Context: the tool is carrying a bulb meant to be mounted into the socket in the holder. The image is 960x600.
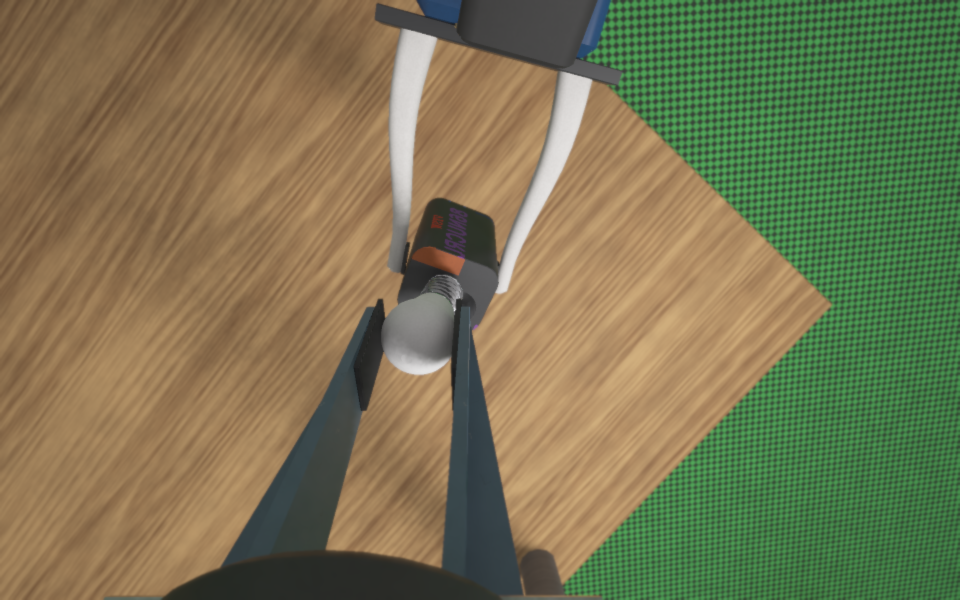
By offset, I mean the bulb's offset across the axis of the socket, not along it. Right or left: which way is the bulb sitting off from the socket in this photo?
left
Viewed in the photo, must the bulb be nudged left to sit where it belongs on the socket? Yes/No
No
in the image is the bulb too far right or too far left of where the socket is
too far left
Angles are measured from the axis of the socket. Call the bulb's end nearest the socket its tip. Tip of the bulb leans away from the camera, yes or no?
No
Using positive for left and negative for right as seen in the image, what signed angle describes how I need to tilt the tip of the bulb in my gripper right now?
12°
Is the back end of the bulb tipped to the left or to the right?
left
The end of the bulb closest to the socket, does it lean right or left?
It leans right.
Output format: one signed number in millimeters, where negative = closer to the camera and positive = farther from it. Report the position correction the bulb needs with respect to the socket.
11
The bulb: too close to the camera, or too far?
Too close
